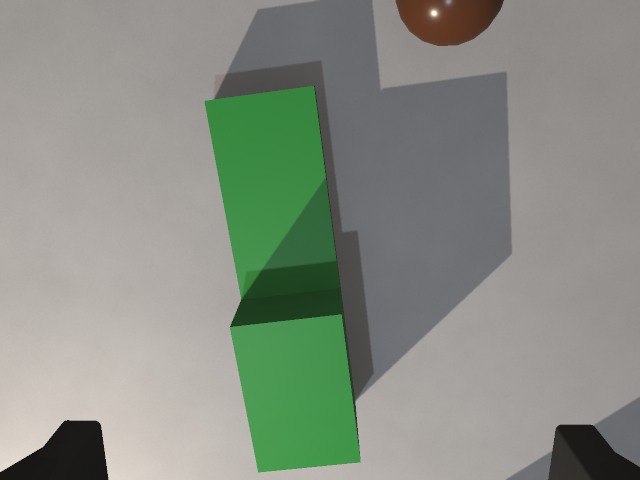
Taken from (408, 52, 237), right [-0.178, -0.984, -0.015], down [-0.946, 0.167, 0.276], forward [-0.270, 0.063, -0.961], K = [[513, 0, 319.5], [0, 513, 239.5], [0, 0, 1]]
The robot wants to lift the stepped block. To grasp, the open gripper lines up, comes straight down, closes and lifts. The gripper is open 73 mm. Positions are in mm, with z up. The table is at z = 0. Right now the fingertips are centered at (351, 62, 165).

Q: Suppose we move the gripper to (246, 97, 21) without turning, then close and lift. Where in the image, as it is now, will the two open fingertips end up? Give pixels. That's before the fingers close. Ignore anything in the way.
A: (221, 444) and (369, 445)

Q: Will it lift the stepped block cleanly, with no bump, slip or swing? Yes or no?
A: No
